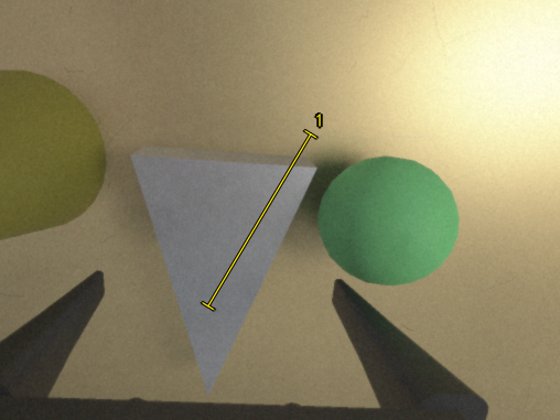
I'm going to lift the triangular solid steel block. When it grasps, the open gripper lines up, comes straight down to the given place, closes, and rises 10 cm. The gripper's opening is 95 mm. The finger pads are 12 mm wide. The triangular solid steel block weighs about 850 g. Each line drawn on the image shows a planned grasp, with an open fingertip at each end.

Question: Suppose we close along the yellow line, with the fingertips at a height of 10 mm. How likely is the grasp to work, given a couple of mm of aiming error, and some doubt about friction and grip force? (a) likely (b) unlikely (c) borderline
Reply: b
